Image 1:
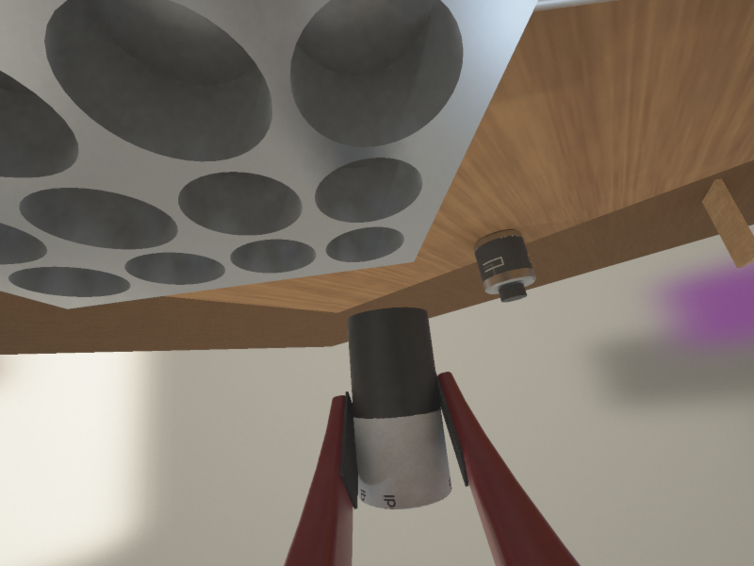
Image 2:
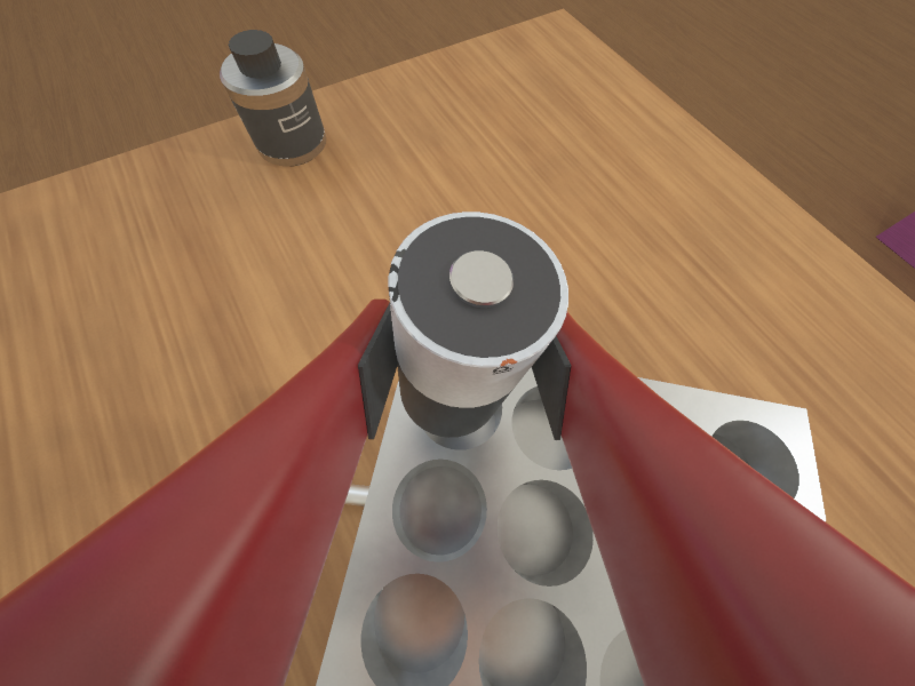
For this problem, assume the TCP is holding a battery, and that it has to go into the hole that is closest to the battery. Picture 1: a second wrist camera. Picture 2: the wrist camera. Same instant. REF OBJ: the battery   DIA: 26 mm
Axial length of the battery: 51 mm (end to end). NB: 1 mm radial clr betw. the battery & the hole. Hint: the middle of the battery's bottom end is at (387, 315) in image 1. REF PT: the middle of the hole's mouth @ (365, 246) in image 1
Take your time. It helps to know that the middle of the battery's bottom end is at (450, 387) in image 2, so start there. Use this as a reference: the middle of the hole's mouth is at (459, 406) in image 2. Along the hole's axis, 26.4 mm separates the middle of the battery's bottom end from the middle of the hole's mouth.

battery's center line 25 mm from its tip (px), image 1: (395, 397)
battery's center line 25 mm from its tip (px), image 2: (460, 350)
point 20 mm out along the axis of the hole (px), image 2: (461, 387)
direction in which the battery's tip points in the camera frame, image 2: [-0.10, 0.39, 0.91]
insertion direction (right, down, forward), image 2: [-0.03, 0.40, 0.92]
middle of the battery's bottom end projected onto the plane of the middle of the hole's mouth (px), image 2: (449, 412)
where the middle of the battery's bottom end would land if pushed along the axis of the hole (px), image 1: (373, 242)

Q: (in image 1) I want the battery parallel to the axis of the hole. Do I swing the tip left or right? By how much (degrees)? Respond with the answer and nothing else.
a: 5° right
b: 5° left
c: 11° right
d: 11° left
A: b

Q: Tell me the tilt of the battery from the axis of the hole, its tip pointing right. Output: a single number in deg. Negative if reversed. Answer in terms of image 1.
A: 5

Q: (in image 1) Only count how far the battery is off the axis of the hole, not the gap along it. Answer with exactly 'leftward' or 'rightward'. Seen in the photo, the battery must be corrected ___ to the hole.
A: leftward

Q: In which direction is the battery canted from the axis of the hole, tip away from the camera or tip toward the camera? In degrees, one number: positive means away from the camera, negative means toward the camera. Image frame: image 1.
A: 0

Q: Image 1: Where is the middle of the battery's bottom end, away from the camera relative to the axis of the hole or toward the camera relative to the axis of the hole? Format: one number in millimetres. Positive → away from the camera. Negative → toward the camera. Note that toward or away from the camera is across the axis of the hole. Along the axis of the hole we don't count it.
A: -2.3

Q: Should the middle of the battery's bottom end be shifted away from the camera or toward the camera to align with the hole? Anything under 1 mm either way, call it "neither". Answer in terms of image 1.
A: away
